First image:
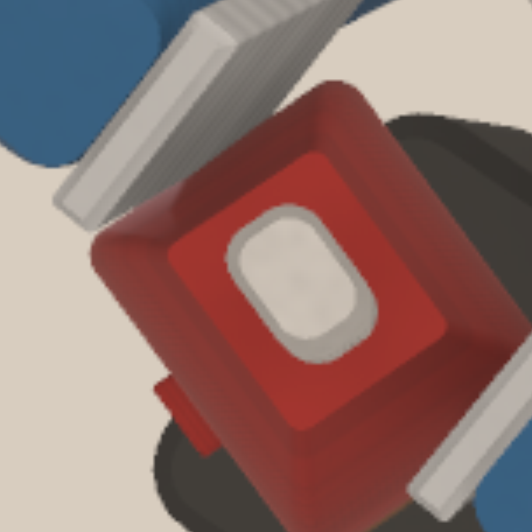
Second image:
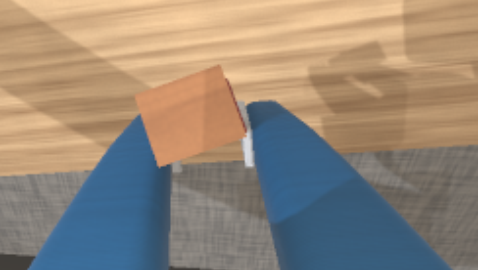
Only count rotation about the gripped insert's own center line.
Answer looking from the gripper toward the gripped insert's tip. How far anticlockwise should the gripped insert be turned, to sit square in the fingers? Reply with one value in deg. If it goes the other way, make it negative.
-14

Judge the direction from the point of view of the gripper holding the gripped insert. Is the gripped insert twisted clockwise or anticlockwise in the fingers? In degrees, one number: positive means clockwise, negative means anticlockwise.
-14

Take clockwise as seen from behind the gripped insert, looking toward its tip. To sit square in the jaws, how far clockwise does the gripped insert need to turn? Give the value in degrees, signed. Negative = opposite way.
14
